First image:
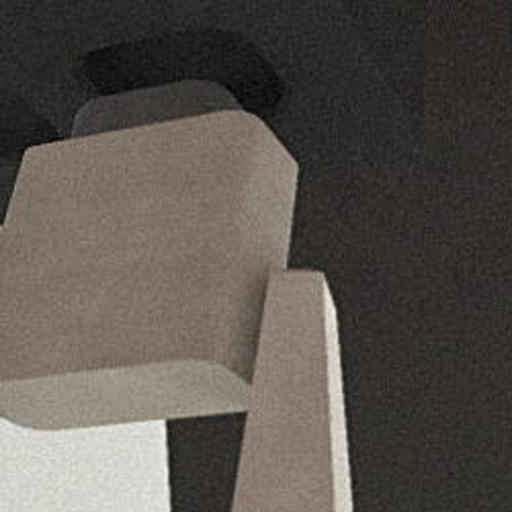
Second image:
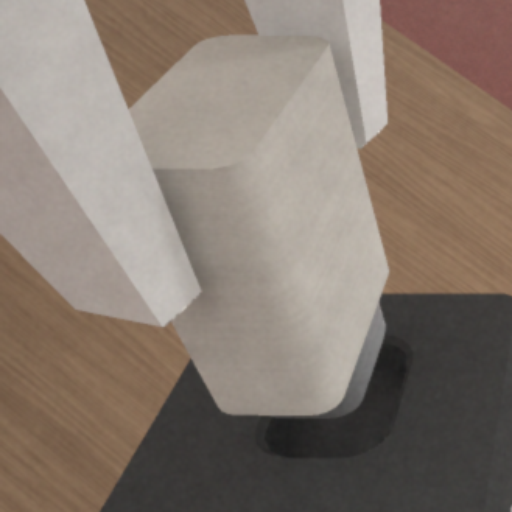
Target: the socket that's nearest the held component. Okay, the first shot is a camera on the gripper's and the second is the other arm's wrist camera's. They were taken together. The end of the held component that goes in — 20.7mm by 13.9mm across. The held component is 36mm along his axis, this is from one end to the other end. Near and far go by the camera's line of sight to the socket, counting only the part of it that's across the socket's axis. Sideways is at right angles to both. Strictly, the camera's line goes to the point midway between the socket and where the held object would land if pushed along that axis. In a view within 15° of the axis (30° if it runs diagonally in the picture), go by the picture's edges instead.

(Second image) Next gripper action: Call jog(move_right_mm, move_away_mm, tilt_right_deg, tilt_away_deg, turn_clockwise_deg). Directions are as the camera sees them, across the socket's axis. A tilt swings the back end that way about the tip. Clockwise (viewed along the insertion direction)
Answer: jog(0.4, 0.7, 0, 0, 0)

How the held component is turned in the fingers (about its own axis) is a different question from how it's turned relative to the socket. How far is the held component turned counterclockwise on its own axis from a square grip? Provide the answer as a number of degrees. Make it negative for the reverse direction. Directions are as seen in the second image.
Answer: 15.5
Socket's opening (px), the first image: (184, 86)
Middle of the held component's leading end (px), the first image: (171, 120)
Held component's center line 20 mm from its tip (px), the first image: (142, 262)
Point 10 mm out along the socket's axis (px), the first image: (170, 150)
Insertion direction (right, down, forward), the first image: [0.00, -0.85, 0.53]
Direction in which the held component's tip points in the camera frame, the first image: [0.00, -0.85, 0.52]
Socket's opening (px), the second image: (338, 391)
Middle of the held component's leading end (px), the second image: (325, 366)
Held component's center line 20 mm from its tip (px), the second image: (275, 236)
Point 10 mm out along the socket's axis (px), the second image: (316, 336)
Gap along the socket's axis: 5.3 mm
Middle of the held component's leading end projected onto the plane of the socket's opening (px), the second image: (336, 395)
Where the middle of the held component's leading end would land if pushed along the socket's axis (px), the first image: (178, 87)
